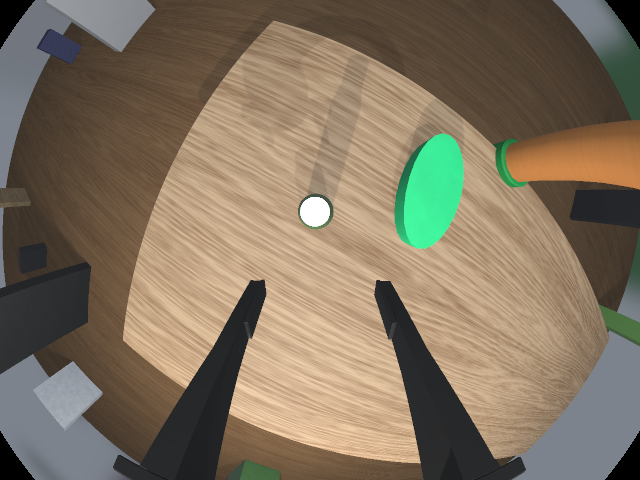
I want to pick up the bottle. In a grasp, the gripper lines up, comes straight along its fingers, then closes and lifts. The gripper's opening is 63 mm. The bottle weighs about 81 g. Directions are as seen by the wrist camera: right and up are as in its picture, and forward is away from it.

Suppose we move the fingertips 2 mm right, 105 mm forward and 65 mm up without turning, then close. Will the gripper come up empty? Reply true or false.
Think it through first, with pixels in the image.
Open fingertips: [291, 203] and [352, 203]
Their height above the table: 92 mm
Way in: clear.
The fingers overlap it by 22 mm from their tips.
Width at the pads: 29 mm
Once gripped, the pads press on it head-on.
Weight: about 81 g
Center of mass: [316, 211]
The pads can hold that.
Answer: false
